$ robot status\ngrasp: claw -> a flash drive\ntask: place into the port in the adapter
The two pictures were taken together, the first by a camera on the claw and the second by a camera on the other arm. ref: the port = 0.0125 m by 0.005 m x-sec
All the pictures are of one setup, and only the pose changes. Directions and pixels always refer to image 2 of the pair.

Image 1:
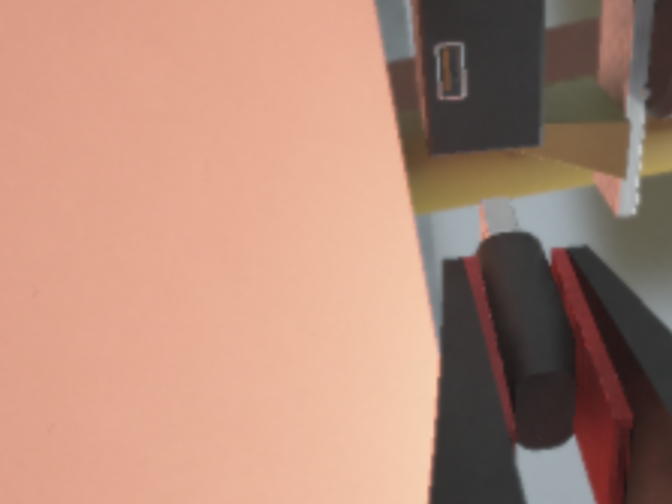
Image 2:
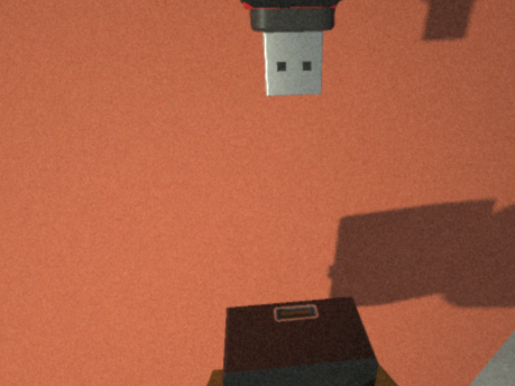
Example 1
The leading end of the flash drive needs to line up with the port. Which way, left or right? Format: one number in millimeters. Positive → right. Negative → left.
0

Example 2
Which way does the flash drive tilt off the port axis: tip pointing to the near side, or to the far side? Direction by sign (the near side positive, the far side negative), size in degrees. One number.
0

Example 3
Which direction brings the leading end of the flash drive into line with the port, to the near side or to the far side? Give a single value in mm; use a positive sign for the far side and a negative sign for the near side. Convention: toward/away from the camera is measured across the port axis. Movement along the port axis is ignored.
0

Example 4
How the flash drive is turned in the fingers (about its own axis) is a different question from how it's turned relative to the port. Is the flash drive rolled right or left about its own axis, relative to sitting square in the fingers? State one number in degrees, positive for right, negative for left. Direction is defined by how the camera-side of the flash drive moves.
0

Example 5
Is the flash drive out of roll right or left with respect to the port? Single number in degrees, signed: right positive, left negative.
0

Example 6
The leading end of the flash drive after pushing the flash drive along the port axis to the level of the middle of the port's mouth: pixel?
(295, 312)

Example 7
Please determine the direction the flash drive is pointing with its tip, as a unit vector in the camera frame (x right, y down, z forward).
[0.01, 0.84, 0.54]

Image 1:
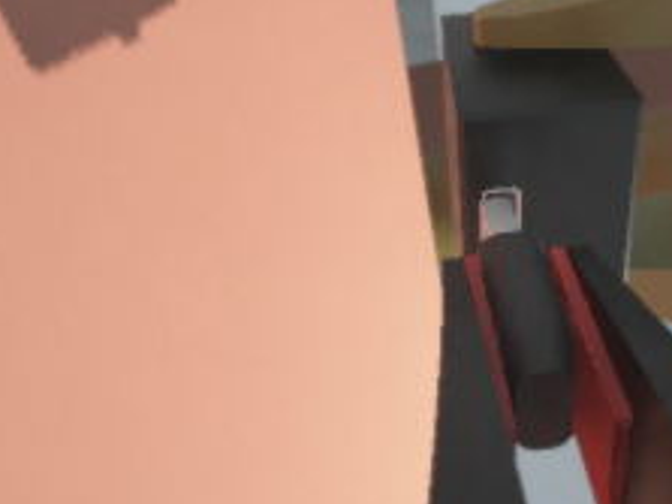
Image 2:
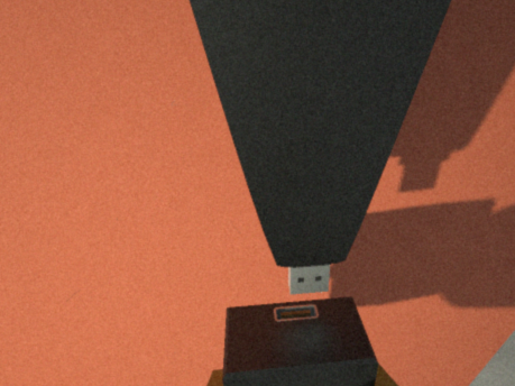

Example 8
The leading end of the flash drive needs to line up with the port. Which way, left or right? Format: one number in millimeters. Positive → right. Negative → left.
-4

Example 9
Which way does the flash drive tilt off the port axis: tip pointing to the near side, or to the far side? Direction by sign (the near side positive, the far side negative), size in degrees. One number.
-2

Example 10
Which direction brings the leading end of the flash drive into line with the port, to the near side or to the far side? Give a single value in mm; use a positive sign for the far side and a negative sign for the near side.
-3

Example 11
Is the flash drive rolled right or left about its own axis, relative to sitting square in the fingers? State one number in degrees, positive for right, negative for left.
0

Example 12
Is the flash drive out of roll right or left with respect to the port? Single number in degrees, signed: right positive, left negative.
0

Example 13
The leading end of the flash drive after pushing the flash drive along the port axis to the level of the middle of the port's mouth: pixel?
(308, 307)

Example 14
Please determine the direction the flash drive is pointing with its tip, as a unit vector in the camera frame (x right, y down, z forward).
[0.01, 0.82, 0.57]

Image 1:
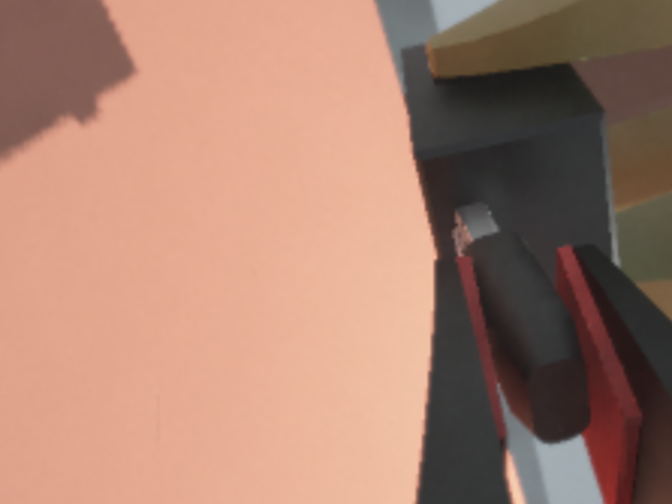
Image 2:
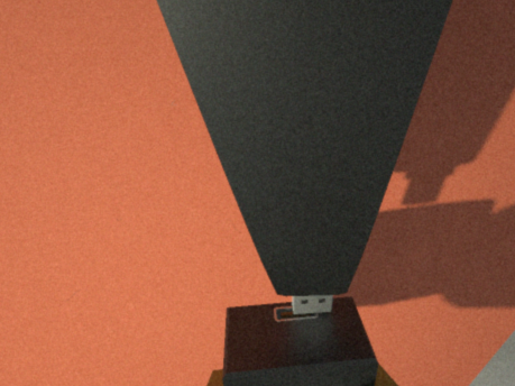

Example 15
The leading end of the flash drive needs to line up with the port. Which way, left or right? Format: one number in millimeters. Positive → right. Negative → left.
-5

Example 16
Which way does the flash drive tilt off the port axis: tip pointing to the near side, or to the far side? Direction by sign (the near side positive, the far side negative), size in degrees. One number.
-8

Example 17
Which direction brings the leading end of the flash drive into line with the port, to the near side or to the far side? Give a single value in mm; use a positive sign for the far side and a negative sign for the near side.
-1

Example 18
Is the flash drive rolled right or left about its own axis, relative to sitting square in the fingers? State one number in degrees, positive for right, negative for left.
6

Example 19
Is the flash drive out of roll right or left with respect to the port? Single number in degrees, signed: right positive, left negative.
-2

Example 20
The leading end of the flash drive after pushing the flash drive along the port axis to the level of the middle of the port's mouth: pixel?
(311, 310)

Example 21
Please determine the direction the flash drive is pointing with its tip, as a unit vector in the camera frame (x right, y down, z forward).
[0.00, 0.76, 0.65]

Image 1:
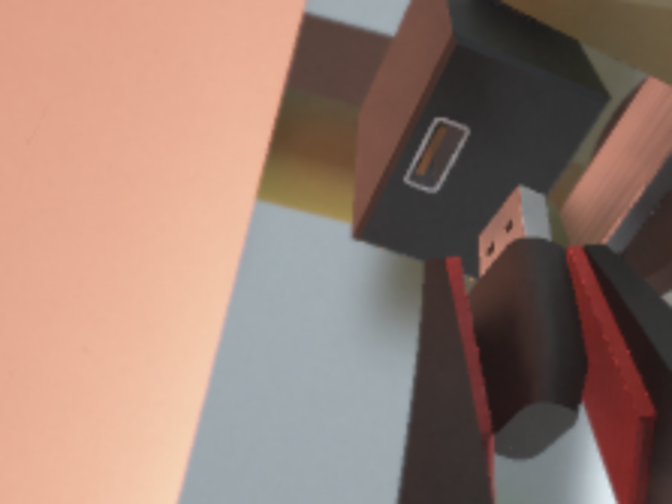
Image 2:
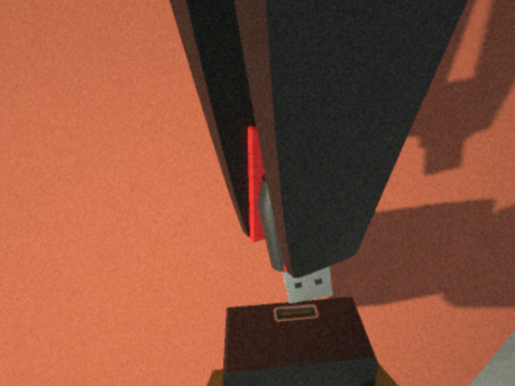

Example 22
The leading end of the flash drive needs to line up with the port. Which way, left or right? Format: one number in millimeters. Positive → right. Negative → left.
-4

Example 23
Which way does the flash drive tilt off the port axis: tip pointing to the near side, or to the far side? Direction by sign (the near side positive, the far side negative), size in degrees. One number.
-1

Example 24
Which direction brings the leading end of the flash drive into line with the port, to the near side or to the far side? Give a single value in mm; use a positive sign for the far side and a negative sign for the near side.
10

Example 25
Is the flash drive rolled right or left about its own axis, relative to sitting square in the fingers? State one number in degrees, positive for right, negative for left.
-29

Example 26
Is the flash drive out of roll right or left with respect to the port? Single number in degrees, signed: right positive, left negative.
-2

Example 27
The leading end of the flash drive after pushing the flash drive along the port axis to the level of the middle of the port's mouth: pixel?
(309, 334)

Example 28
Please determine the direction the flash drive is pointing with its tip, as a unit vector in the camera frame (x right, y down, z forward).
[0.16, 0.83, 0.54]
